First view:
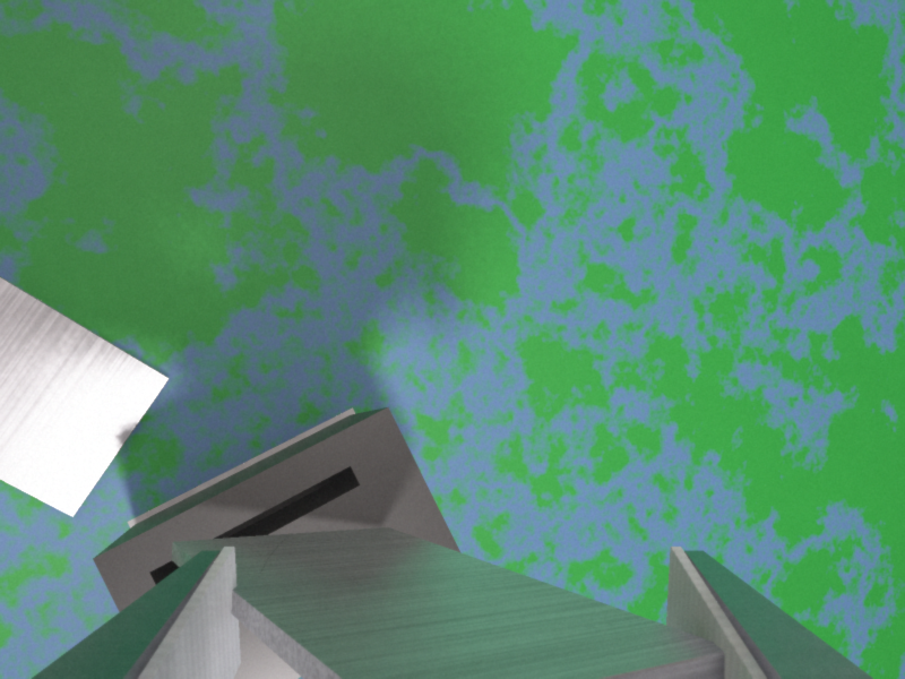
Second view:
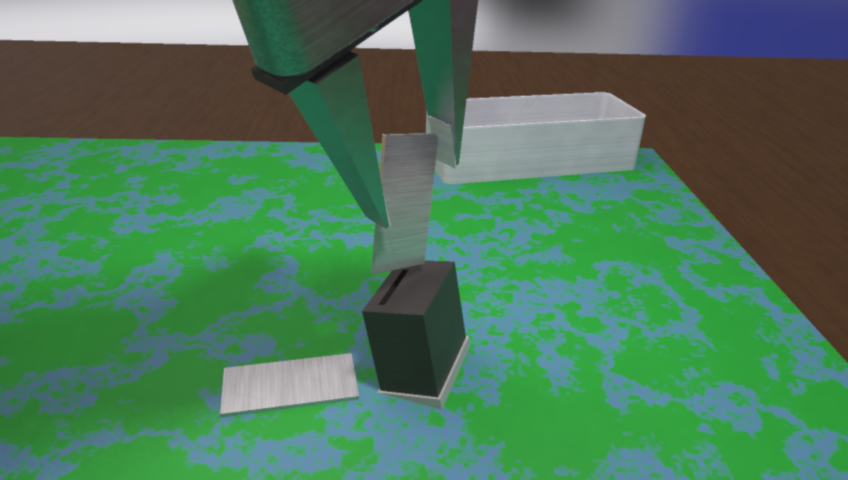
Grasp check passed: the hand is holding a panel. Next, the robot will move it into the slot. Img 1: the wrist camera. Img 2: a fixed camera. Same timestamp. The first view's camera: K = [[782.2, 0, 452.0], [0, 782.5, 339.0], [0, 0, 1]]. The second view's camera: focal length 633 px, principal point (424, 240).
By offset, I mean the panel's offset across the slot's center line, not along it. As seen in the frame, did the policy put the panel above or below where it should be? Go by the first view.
Below

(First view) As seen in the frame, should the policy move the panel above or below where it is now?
Above

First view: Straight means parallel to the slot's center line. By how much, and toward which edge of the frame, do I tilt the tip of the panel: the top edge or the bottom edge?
4° toward the bottom edge

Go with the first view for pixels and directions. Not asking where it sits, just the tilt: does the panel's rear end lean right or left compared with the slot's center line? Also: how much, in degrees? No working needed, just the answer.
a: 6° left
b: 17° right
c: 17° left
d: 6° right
b

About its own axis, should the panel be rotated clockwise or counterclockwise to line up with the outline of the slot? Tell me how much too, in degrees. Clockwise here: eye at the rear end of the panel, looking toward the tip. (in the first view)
28° counterclockwise

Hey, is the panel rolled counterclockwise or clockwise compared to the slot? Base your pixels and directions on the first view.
Clockwise

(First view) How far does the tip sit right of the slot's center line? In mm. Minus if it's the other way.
4.8

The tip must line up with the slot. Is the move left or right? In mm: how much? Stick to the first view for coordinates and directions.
4.8 mm left
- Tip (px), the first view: (287, 542)
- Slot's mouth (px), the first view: (258, 527)
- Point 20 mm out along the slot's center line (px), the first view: (261, 540)
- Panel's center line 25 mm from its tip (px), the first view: (343, 570)
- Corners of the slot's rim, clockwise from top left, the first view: (149, 572), (350, 465), (360, 485), (159, 593)
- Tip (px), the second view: (398, 268)
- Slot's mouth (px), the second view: (394, 286)
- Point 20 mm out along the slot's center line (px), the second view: (388, 257)
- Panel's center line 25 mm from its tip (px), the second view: (402, 228)
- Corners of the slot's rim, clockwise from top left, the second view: (403, 269), (409, 269), (384, 305), (377, 304)
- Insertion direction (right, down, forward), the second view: [0.15, 0.89, 0.44]
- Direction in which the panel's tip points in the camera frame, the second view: [-0.10, 0.95, 0.30]
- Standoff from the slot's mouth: 10.9 mm
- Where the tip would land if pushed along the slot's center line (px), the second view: (401, 283)
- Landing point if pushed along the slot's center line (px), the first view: (284, 534)
